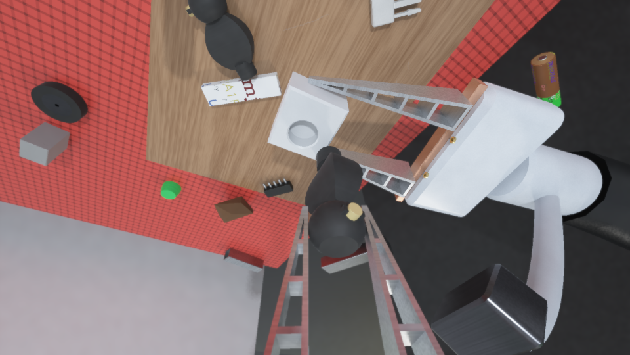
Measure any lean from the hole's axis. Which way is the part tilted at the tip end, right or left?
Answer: Left
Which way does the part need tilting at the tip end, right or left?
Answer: Right
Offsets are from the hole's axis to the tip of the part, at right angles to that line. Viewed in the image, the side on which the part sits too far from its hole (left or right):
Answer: Right
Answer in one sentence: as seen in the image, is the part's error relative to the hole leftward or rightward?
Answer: Its error is rightward.
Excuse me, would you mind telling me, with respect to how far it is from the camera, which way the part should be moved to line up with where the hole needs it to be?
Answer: Nearer the camera
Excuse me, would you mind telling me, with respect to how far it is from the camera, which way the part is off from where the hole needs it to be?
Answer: Too far from the camera
